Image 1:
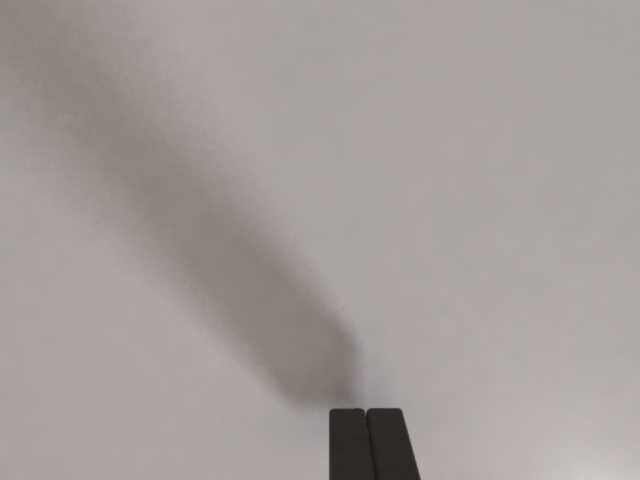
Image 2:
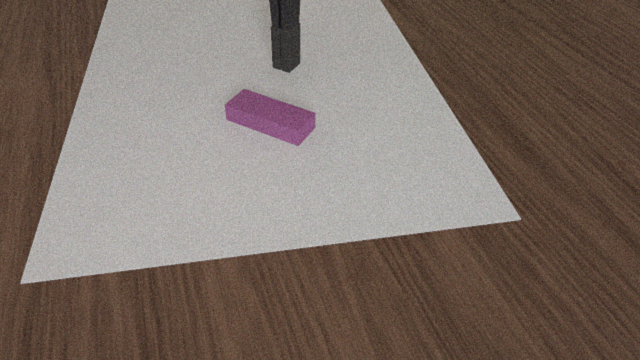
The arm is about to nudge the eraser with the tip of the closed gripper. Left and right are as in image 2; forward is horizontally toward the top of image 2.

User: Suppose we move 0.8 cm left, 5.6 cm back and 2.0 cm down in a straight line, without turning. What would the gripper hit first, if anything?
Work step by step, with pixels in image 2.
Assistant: Path of the gripper's tip: (286, 65) to (271, 132)
Height above the table: 0.7 cm to -1.2 cm
After 2.3 cm, a finger hits the table at (286, 85).
Answer: The table
